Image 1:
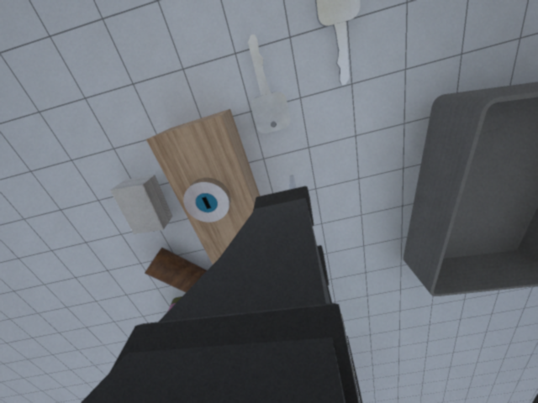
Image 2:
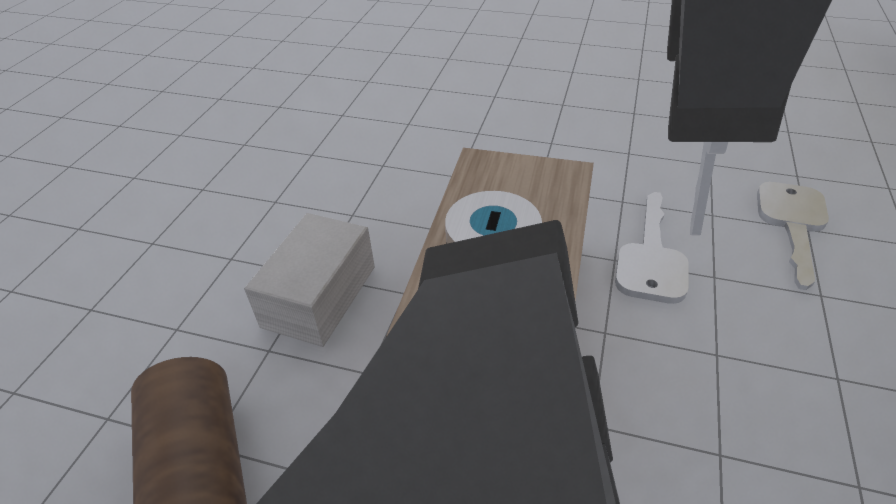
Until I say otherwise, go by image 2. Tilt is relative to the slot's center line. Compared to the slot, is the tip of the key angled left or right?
Right.
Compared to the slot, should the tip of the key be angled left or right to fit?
Left.
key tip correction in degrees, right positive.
-6.8
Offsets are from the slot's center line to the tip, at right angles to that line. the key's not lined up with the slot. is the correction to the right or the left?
to the left
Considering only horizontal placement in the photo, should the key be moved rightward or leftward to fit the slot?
It should be moved leftward.
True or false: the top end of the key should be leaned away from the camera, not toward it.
True
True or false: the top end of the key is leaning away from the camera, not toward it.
False
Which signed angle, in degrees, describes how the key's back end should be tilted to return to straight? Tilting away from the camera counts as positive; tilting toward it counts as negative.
+5.2°
